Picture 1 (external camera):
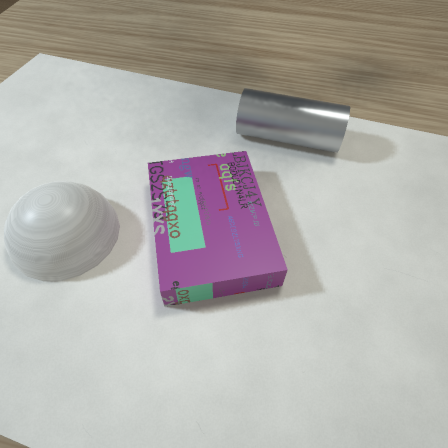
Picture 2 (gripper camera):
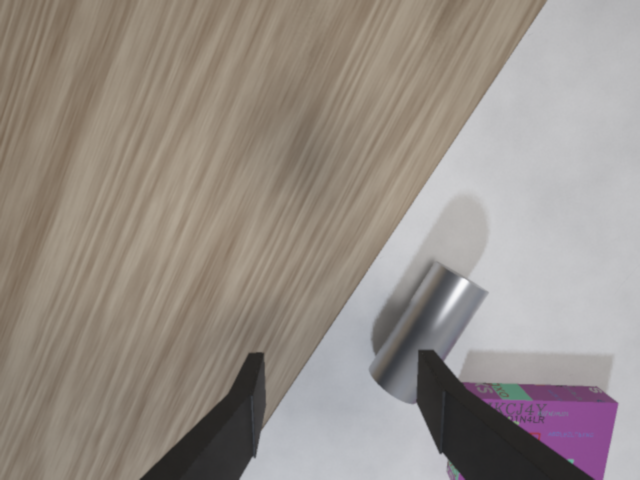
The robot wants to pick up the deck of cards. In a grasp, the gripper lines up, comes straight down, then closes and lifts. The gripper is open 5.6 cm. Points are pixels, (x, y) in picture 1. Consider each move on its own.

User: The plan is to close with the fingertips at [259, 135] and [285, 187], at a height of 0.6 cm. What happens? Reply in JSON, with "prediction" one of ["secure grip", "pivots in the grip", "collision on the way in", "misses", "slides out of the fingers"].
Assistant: {"prediction": "collision on the way in"}

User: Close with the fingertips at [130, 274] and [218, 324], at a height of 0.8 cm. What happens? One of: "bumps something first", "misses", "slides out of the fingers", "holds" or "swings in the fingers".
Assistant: slides out of the fingers
